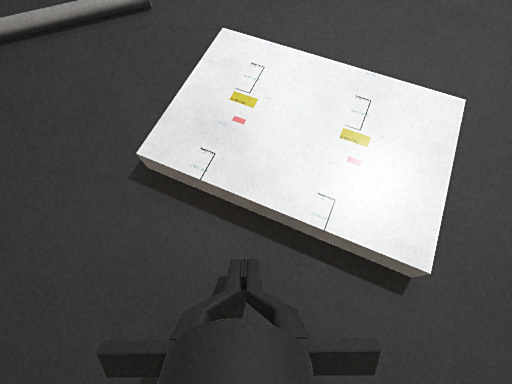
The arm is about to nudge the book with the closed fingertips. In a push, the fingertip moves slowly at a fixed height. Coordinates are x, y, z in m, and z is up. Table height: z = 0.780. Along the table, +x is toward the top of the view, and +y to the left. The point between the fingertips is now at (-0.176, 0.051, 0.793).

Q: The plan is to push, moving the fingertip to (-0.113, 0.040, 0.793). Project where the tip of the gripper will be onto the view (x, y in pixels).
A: (262, 171)

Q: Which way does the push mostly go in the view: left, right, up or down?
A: up

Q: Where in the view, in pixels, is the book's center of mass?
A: (303, 134)

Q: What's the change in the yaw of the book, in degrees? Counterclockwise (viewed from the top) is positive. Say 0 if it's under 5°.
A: -7
